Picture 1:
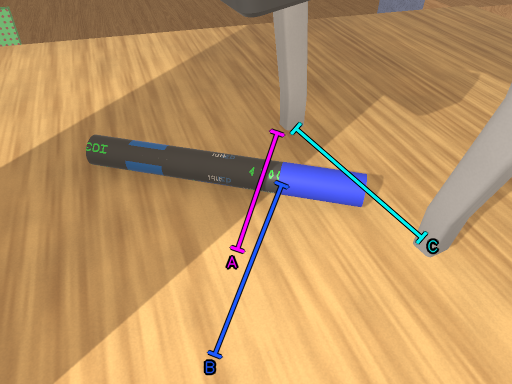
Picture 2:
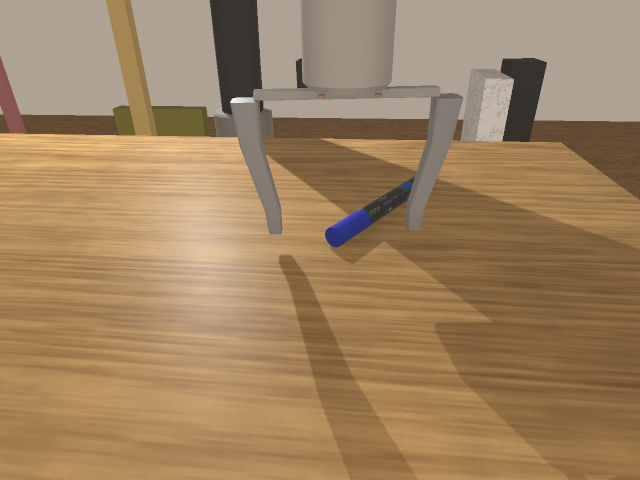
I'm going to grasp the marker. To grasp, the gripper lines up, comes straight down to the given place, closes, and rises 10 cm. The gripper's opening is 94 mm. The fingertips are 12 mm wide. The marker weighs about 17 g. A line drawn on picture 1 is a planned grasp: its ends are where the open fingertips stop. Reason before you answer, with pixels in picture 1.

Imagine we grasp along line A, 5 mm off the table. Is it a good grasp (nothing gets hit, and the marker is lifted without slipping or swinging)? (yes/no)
Open fingertips: (237, 249) and (277, 133)
Way in: clear.
The fingers overlap it by 11 mm from their tips.
Width at the pads: 15 mm
Once gripped, the pads press on it head-on.
Weight: about 17 g
Center of mass: (222, 169), 20 mm horizontally from the middle of where it's gripped
The pads can hold that.
Answer: yes
